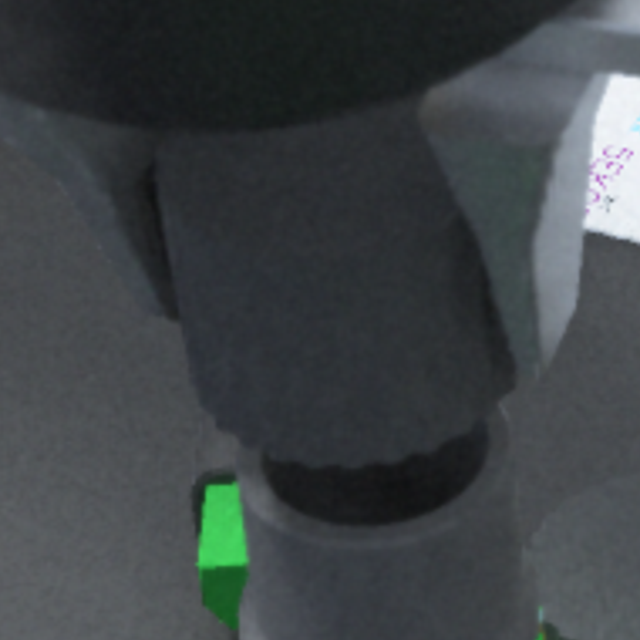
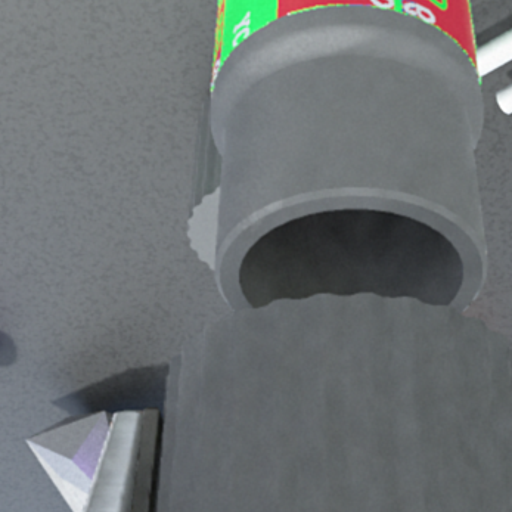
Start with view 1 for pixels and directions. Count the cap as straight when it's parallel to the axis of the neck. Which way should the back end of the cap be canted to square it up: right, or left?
It should be canted right.
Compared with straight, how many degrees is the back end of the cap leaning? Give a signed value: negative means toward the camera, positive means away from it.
-3°
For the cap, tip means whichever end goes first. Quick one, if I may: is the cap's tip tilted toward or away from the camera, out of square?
Away
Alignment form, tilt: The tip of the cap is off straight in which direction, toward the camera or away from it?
The tip is off straight by 3° away from the camera.
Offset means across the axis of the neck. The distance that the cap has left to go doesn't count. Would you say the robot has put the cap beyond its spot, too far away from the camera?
Yes
